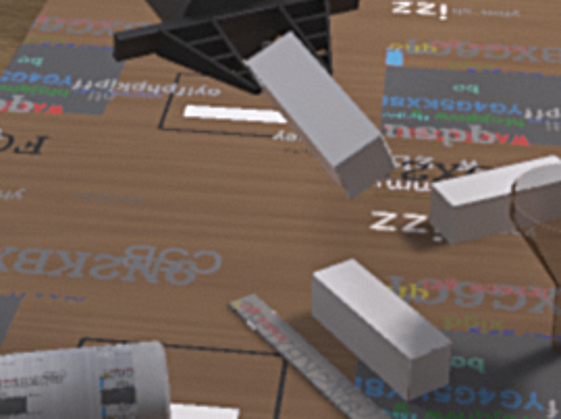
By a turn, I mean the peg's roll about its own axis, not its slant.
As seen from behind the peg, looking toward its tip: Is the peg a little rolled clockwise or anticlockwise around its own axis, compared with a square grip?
Clockwise
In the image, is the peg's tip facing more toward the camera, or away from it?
Toward
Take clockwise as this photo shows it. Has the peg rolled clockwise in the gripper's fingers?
No
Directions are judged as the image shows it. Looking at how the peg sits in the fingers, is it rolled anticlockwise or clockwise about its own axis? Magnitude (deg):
28° anticlockwise
